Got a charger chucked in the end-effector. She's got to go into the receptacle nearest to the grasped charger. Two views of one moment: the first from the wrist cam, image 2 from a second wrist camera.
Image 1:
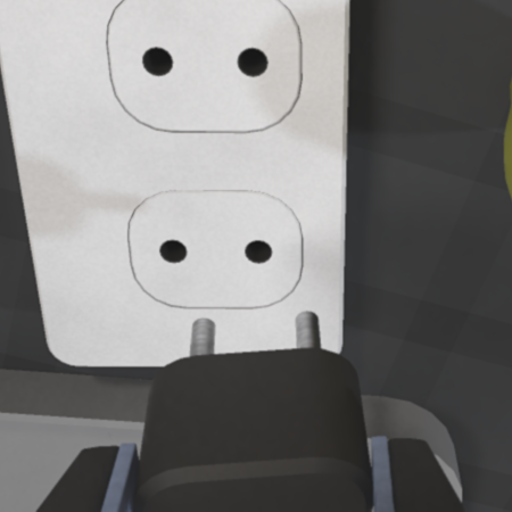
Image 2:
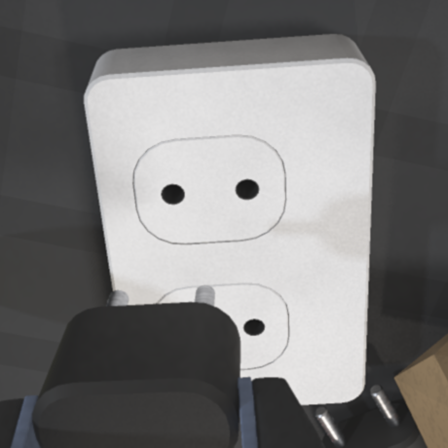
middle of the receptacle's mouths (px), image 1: (215, 251)
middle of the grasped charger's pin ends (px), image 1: (255, 321)
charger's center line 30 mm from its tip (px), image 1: (255, 452)
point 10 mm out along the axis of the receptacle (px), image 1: (210, 276)
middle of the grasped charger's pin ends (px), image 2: (162, 294)
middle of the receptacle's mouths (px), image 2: (210, 192)
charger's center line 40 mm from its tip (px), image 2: (134, 428)
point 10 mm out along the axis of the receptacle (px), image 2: (210, 212)
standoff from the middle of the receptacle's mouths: 33.4 mm
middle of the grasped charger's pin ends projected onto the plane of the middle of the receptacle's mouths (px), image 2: (167, 214)
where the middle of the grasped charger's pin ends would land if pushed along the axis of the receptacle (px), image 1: (266, 229)
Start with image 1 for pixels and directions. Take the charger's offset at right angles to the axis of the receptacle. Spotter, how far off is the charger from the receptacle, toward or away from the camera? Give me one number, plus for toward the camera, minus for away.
+7.8 mm
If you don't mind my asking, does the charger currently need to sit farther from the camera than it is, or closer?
farther
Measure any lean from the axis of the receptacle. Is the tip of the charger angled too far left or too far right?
Too far left
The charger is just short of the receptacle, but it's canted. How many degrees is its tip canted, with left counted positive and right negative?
+5°
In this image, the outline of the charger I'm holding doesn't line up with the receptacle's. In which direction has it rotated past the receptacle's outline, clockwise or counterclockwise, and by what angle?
Counterclockwise, 2°.
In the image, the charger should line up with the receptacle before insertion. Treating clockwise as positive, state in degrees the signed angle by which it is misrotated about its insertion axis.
-2°
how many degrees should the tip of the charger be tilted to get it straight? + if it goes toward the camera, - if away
-4°
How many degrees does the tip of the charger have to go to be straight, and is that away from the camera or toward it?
4°, away from the camera
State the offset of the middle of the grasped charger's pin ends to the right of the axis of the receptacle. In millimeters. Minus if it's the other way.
10.2
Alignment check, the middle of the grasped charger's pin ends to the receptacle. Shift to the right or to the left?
left
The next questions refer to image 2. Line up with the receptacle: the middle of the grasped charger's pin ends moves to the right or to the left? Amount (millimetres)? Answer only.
right, 10.7 mm
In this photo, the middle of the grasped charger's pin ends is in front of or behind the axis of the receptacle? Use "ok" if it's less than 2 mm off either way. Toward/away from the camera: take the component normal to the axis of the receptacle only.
behind
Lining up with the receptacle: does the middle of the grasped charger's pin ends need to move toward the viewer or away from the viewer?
toward
